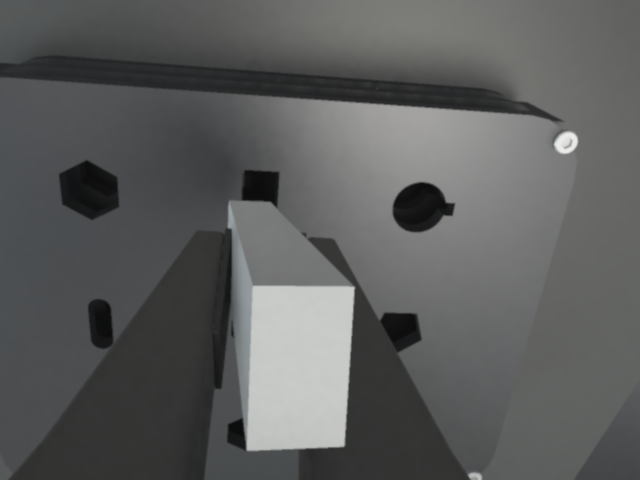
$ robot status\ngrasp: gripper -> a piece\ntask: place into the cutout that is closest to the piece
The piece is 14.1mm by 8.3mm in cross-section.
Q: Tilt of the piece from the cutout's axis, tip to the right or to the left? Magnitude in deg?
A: 4° left
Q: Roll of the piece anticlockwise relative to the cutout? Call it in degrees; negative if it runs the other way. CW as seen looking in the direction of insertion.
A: 0
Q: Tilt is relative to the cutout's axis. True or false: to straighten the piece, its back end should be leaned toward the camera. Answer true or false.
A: false
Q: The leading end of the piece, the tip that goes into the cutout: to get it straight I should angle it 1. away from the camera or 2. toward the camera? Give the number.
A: 2
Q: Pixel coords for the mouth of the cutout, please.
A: [259, 199]
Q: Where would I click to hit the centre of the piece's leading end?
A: [248, 235]
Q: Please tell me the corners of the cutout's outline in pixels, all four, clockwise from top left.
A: [242, 169], [279, 171], [276, 228], [240, 226]
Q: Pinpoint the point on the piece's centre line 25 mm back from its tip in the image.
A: [257, 259]
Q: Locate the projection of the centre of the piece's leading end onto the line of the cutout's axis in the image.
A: [258, 236]
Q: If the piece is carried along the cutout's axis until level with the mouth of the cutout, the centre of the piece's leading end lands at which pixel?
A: [250, 199]
